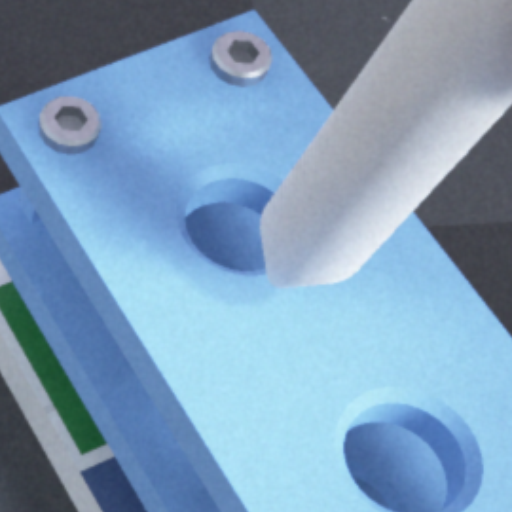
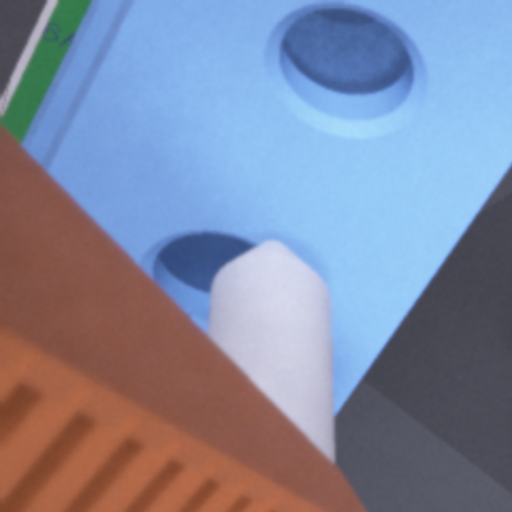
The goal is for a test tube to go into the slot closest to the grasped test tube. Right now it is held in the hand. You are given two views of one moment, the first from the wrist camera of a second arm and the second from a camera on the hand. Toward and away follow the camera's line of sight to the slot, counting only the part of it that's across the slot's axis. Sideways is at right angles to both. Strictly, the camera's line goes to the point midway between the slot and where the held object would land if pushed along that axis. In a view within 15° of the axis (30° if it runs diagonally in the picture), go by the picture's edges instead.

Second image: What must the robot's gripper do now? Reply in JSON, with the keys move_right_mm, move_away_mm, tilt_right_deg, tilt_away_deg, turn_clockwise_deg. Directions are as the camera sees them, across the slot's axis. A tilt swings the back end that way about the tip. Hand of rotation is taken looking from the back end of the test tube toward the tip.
{"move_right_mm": -4.5, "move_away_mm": 6.9, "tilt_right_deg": 0, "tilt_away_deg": 6, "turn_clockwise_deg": 0}
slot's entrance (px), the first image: x=242, y=217
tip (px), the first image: x=279, y=276
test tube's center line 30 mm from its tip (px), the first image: x=424, y=98
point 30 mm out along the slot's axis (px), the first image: x=335, y=14
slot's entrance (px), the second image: x=217, y=286
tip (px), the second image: x=274, y=251
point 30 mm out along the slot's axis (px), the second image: x=203, y=507
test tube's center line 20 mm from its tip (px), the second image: x=270, y=373
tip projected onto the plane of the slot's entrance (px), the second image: x=274, y=235
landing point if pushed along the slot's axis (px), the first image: x=272, y=290
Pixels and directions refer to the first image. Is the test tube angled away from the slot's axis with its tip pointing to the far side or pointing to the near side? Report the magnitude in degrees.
far side, 1 degree
